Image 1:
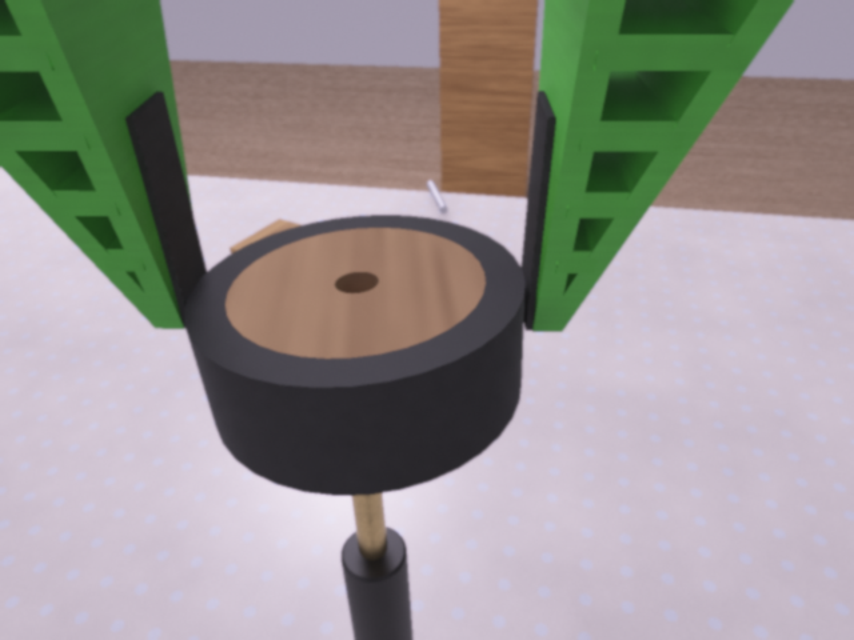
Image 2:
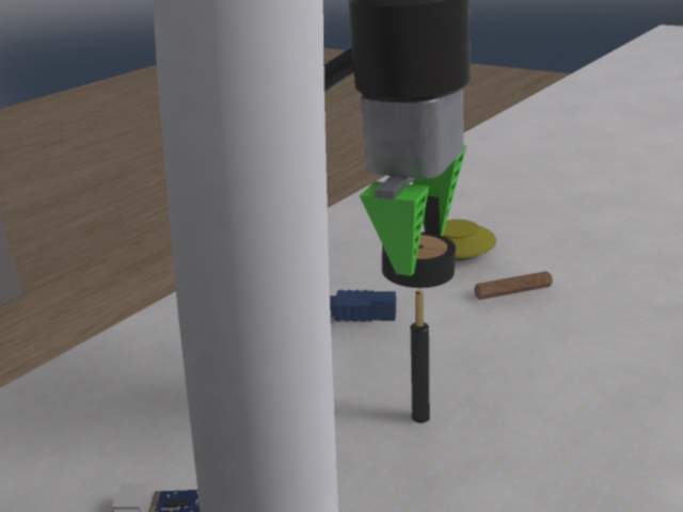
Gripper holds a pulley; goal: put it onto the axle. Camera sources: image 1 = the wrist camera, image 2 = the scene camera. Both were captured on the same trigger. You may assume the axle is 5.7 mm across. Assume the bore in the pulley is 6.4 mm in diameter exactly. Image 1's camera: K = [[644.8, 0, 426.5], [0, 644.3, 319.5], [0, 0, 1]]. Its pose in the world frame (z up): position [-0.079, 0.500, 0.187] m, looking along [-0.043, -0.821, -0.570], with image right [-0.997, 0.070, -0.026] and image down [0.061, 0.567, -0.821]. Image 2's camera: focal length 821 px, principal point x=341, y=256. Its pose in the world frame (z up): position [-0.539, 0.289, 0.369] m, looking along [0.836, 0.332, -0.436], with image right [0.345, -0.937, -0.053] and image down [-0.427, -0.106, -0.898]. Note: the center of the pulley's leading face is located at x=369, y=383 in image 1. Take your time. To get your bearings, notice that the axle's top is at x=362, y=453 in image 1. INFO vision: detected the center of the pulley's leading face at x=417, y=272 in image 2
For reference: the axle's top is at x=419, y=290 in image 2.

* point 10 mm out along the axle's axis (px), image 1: x=357, y=410
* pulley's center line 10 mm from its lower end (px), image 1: x=363, y=331
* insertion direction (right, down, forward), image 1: [0.03, 0.82, 0.57]
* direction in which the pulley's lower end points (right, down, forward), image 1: [0.05, 0.84, 0.54]
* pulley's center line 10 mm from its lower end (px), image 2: x=418, y=258
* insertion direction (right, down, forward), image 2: [0.05, 0.90, 0.44]
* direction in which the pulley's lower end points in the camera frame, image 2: [0.01, 0.90, 0.43]
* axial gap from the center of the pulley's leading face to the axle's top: 0.0155 m
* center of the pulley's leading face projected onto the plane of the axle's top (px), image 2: x=418, y=292
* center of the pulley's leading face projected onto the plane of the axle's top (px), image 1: x=376, y=451
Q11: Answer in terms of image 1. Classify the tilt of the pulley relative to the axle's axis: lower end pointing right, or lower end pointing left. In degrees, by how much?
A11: 1 degree right
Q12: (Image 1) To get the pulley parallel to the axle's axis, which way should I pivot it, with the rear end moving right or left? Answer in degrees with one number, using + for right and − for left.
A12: 1
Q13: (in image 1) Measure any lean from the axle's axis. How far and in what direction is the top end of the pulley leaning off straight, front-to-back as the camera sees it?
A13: 2° away from the camera
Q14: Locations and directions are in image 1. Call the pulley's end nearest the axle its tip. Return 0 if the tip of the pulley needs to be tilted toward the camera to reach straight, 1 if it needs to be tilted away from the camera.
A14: 1
